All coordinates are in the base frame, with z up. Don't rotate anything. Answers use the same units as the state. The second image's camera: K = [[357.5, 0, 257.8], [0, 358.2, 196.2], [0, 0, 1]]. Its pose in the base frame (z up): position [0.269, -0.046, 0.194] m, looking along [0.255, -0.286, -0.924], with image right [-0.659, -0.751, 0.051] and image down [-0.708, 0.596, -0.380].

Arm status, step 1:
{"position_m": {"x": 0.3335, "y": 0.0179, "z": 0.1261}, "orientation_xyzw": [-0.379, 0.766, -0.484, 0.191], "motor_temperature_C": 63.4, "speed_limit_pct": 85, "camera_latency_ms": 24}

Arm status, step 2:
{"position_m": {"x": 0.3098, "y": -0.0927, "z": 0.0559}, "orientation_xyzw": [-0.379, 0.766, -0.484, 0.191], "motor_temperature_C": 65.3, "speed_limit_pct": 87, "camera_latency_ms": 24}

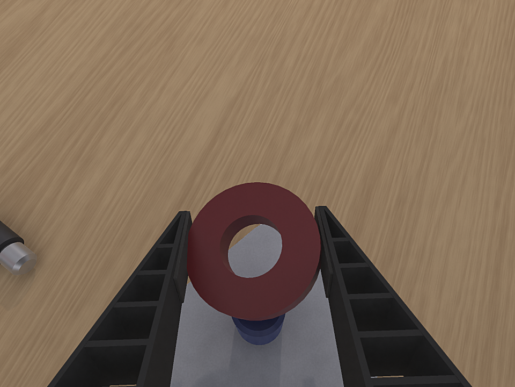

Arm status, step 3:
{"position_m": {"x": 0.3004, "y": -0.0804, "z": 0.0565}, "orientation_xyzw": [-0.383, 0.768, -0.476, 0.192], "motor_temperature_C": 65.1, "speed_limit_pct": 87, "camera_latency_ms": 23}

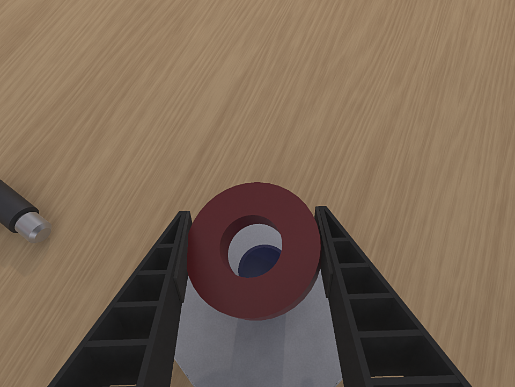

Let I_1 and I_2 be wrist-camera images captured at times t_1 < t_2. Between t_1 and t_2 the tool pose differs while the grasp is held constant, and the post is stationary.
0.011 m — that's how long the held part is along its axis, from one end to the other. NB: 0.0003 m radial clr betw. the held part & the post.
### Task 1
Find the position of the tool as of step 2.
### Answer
{"x": 0.3098, "y": -0.0927, "z": 0.0559}

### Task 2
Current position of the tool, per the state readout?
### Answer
{"x": 0.3004, "y": -0.0804, "z": 0.0565}

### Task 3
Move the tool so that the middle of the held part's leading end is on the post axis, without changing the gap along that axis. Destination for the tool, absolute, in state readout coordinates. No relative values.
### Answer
{"x": 0.2968, "y": -0.0812, "z": 0.0569}

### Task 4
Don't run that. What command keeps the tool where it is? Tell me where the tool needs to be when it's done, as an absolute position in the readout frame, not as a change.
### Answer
{"x": 0.3004, "y": -0.0804, "z": 0.0565}
